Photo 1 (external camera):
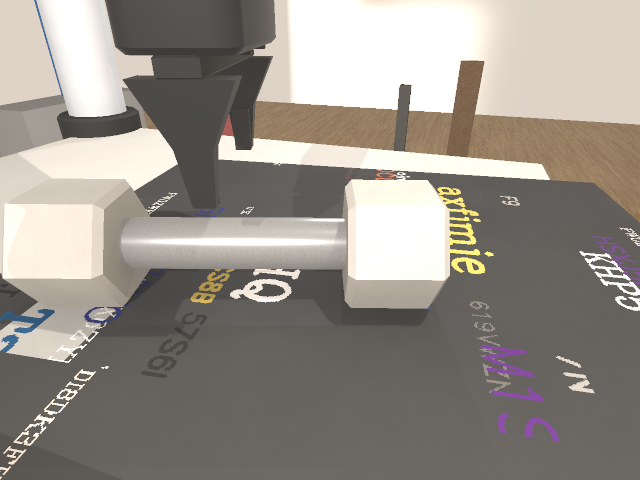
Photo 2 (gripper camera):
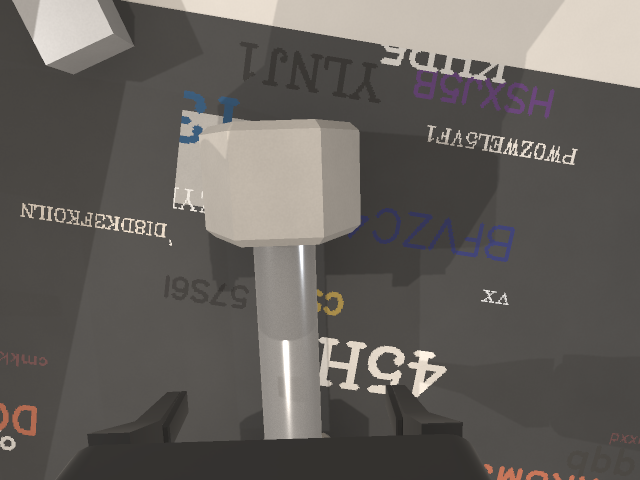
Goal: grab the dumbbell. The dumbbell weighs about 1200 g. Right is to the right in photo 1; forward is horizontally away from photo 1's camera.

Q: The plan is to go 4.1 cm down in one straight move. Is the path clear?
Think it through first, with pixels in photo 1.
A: Path of the gripper's tip: (229, 172) to (238, 255)
Height above the table: 6.0 cm to 1.9 cm
Nothing is in the way.
Answer: Yes.
